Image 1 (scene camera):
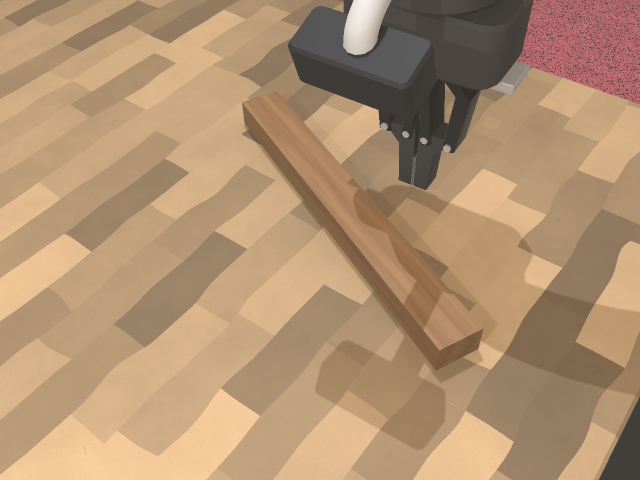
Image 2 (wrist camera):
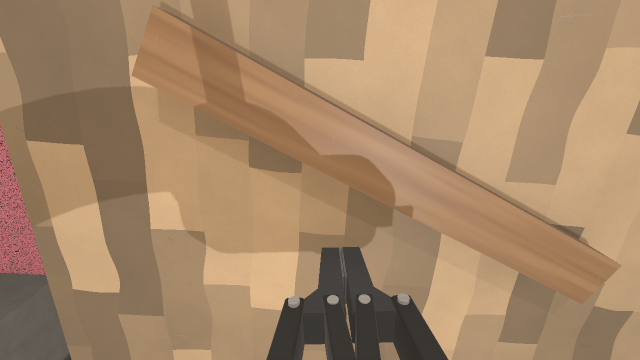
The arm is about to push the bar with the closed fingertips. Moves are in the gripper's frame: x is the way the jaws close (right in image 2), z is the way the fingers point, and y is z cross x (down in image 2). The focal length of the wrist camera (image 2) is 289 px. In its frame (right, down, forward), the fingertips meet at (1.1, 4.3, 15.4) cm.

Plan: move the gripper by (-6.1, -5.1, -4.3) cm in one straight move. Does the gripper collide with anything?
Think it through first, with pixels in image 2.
Path of the gripper's tip: (340, 260) to (167, 210)
Height above the table: 1.4 cm to 5.7 cm
Nothing is in the way.
Answer: No
